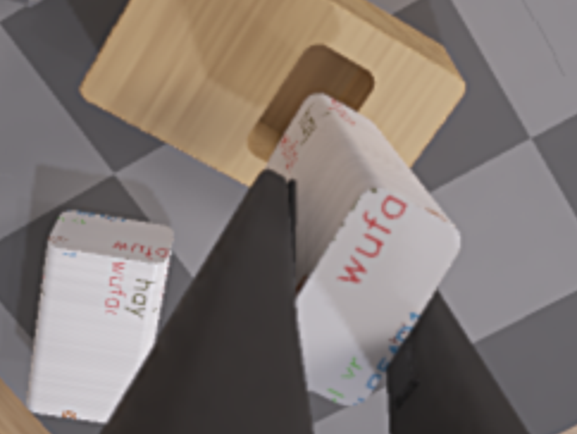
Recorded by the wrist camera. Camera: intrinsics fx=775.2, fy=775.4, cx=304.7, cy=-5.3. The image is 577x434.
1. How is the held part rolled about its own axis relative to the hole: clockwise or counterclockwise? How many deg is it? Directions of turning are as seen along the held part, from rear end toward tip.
0°
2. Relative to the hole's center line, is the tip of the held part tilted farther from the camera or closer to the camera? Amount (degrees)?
8° farther
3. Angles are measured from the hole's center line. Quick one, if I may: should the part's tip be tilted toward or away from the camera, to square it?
Toward
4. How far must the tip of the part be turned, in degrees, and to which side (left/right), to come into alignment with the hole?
7 degrees, right
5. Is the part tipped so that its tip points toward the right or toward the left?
Its tip points toward the left.
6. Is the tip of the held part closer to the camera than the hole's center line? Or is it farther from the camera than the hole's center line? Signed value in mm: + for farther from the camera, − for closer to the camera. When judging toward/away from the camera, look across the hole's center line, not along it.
3
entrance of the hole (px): (310, 113)
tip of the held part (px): (309, 170)
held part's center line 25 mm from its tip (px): (330, 219)
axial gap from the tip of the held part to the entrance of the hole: 22 mm
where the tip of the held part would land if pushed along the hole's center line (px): (306, 125)
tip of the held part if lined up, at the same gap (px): (313, 157)
